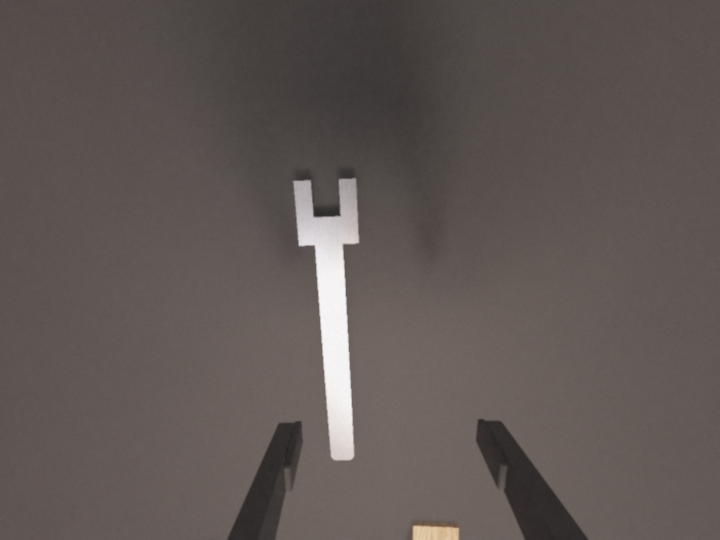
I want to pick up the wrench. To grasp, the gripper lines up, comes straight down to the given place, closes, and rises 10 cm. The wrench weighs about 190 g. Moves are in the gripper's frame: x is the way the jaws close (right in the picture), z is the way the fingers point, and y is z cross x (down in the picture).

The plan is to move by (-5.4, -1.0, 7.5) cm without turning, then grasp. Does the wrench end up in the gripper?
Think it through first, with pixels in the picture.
Open fingertips: (231, 324) and (340, 323)
Their height above the table: 0.4 cm
Way in: a finger hits the wrench at (344, 333).
Answer: No

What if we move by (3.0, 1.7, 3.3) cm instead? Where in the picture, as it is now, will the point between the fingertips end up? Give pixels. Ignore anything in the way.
(444, 411)

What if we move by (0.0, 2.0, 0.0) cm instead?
(388, 475)

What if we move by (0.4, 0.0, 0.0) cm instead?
(400, 430)

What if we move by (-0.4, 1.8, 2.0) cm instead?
(375, 431)
